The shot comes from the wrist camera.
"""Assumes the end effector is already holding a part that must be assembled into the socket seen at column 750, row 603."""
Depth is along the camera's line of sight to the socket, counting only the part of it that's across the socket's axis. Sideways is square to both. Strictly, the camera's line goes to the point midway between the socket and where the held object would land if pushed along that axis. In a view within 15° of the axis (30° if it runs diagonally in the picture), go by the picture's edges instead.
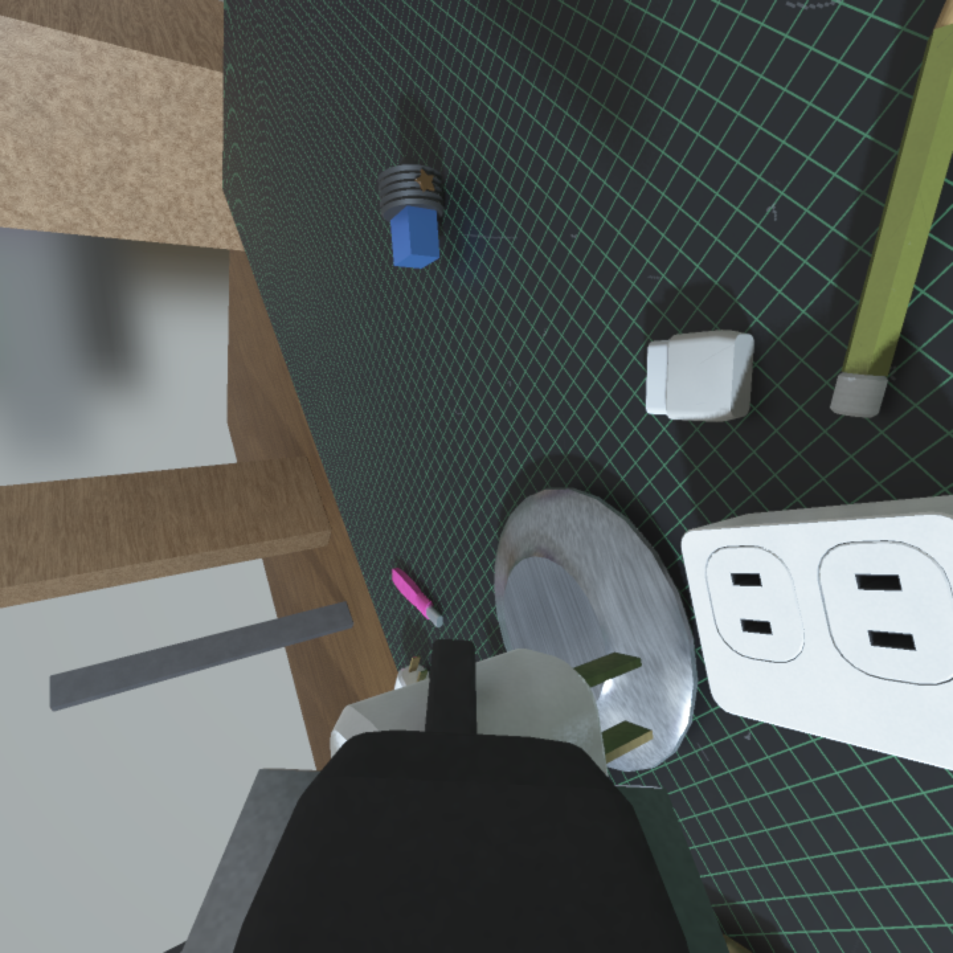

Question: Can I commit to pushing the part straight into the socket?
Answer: No. Move the part 6.6 mm up in the image and 13.4 mm away from the camera. Then push it straight in.
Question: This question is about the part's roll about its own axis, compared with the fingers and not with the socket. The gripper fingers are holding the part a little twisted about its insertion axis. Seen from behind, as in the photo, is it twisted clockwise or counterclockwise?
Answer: Counterclockwise
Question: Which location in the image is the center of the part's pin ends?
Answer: (634, 693)
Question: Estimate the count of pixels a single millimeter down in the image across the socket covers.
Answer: 4.1
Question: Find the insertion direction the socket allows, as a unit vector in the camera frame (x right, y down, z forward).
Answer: [0.84, -0.12, 0.53]
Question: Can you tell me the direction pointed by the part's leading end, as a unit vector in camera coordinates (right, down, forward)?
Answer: [0.84, -0.10, 0.53]
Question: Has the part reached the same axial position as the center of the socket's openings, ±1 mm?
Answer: No
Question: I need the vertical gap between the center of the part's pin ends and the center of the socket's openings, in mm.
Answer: 62.4
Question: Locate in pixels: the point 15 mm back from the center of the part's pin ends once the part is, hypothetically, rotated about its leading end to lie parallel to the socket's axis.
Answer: (573, 723)
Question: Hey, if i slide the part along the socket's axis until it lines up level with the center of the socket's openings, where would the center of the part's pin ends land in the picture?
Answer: (809, 607)
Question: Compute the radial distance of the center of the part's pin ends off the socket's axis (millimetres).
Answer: 14.9
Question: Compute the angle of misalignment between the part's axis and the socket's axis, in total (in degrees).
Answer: 1
